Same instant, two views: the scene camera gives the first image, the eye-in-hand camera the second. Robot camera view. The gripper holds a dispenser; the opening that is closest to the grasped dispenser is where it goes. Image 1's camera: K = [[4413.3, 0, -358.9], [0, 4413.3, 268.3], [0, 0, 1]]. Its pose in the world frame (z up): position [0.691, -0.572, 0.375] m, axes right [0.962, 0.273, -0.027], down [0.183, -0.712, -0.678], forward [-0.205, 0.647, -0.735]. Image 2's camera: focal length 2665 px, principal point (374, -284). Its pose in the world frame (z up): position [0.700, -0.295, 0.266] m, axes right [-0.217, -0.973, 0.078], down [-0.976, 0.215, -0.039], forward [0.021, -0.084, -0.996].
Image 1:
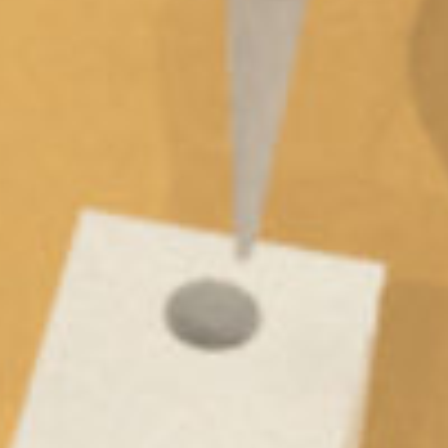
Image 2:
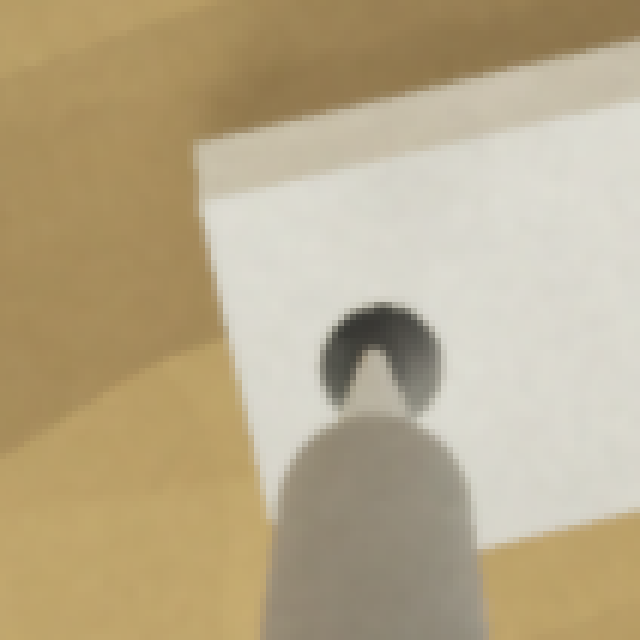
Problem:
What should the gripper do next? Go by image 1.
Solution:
Tilt the dispenser's tail end 5° toward the camera, pivoting on its tip. Move the dispenser 2 mm left. Then guide it straight in.
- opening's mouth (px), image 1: (212, 314)
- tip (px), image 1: (243, 256)
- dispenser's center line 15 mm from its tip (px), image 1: (255, 129)
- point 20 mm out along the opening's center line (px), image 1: (227, 161)
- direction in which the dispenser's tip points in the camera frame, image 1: [0.02, 0.74, 0.67]
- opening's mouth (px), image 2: (381, 366)
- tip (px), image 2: (374, 360)
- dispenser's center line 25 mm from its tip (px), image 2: (374, 463)
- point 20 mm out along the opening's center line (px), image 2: (407, 431)
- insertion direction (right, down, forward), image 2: [-0.08, 0.04, 1.00]
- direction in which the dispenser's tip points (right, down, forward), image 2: [0.00, 0.00, 1.00]
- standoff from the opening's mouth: 8 mm
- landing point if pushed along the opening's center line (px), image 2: (365, 338)
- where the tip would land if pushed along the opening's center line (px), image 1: (237, 314)
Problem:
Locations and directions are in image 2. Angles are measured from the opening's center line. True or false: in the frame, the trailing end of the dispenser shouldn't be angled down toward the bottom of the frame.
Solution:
True
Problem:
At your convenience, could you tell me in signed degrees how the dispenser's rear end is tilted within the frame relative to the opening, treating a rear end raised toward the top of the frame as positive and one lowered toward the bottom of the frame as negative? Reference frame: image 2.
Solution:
-2°
